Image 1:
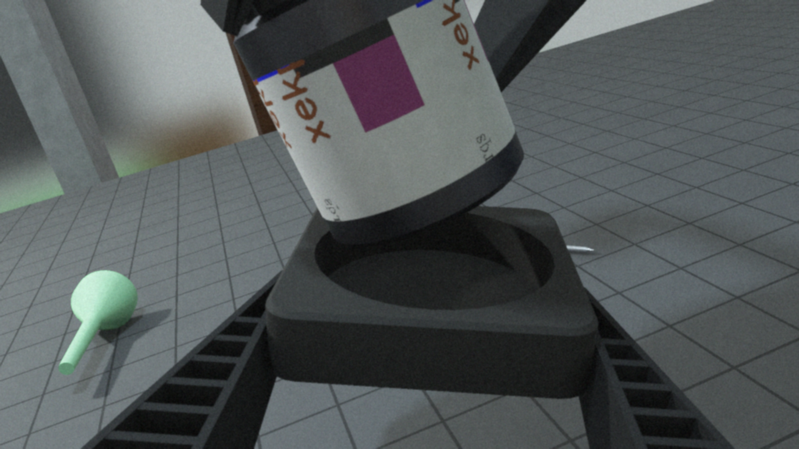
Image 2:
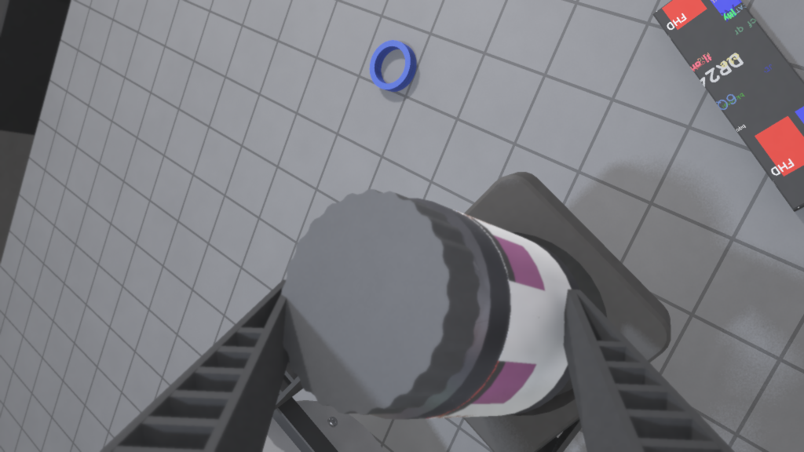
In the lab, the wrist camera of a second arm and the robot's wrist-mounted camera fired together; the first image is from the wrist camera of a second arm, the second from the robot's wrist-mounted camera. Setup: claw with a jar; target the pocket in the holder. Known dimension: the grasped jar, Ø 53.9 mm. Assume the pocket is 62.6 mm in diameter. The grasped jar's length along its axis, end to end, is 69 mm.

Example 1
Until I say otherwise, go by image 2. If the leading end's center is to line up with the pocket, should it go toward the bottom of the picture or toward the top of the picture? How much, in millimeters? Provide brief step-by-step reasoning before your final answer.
Leading end at x=505, y=324, pocket at x=509, y=325
Gap along the axis ≈ 13.4 mm
Pushed straight in, it lands at x=514, y=312
Its miss has a component of 12.9 px toward the top of the picture
Scale that way ≈ 2.93 px/mm
Offset = 12.9 / 2.93 = 4.4 mm
Answer: 4.4 mm down
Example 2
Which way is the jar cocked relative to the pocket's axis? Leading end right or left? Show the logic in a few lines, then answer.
Leading end at x=505, y=324
50 mm back along its center line: x=406, y=307
If it were straight, that would be at x=458, y=383
The difference has a component of 59.1 px left
At about 3.9 px/mm, that's 59.1 / 3.9 = 15.2 mm
Its tail end leans asin(15.2 / 50) = 18° that way, so its leading end points right
Answer: Right
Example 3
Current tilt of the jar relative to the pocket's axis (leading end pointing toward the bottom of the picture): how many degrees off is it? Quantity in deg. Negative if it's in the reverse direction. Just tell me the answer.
18
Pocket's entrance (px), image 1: x=433, y=251
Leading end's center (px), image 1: x=428, y=197
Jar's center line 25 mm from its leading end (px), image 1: x=389, y=110
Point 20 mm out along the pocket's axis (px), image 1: x=437, y=178
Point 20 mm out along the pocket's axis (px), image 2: x=495, y=344
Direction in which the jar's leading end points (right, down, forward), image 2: [0.61, 0.20, 0.76]
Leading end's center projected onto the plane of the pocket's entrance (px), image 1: x=426, y=244
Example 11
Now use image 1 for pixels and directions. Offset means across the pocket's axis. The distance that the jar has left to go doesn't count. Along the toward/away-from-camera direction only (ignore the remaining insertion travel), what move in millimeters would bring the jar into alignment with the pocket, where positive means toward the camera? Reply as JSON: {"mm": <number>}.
{"mm": 4.2}
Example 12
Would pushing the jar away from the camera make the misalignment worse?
Yes
